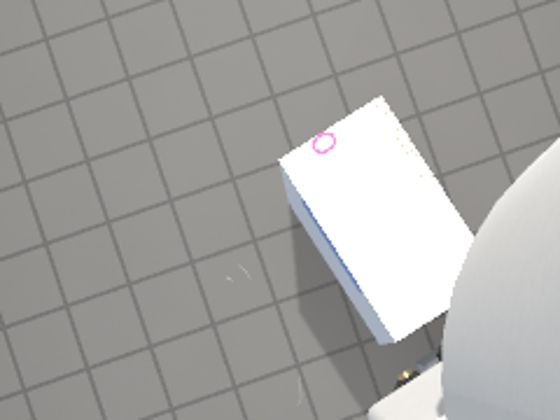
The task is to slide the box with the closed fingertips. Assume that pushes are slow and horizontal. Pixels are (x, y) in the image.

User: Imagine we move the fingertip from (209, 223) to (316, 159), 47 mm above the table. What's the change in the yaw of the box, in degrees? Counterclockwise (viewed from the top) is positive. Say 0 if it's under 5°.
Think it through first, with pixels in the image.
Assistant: In the image, it goes mostly right.
The center of mass is at (380, 235). Projected to the push's height, it's at (385, 224).
The push's line passes above the center of mass.
Pushing right, above the center of mass, turns it clockwise.
Answer: -27
